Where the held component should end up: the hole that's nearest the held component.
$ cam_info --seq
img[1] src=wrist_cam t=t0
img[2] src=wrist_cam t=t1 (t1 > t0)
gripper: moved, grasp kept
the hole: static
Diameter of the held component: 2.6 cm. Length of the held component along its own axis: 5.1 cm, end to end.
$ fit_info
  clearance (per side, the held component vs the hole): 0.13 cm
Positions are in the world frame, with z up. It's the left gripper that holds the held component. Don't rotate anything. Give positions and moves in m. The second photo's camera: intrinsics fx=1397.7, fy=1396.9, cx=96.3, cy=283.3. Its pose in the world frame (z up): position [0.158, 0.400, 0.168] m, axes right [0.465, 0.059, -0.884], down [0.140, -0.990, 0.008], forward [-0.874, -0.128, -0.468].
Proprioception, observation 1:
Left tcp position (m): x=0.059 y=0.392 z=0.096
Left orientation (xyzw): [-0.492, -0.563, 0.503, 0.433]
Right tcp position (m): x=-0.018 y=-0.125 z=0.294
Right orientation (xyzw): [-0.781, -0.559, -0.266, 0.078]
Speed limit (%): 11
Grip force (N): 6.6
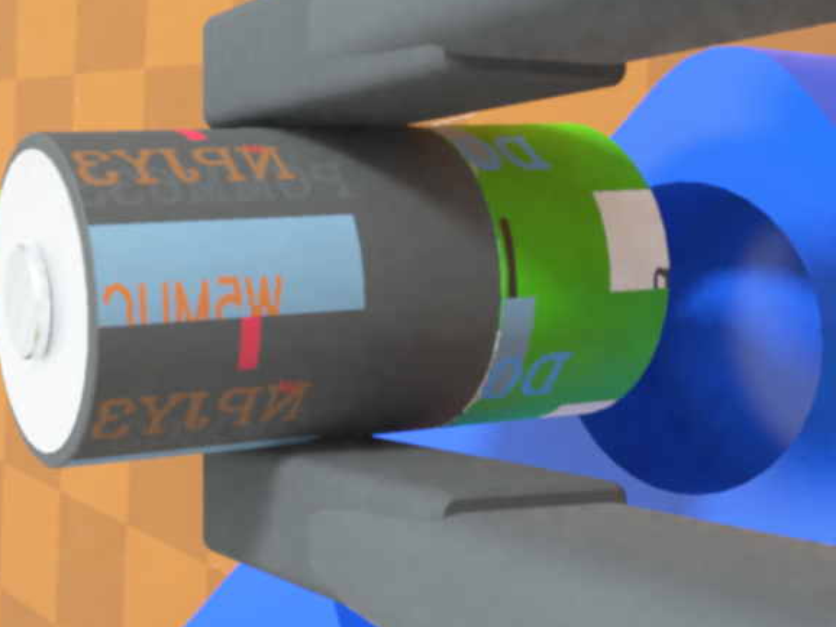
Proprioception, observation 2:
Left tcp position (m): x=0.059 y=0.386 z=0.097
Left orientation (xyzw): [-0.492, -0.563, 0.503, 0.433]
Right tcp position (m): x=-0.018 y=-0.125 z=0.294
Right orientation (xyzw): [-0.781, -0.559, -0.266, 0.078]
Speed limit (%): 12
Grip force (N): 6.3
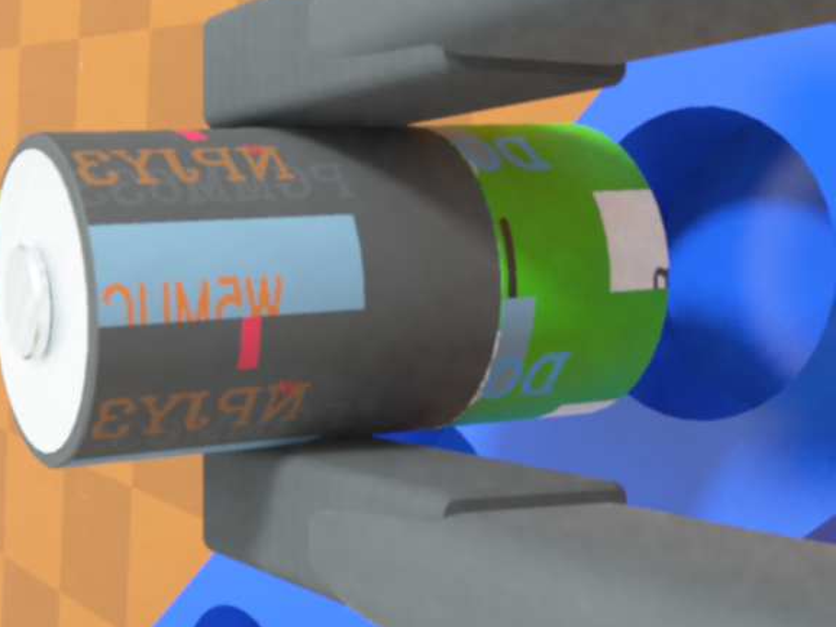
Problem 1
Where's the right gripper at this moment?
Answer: x=-0.018 y=-0.125 z=0.294

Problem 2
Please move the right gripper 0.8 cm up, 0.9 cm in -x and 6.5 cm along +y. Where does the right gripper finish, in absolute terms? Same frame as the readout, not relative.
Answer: x=-0.027 y=-0.060 z=0.302

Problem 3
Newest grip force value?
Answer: 6.3 N

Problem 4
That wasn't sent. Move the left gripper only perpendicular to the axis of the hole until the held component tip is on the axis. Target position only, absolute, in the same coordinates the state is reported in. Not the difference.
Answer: x=0.063 y=0.387 z=0.097
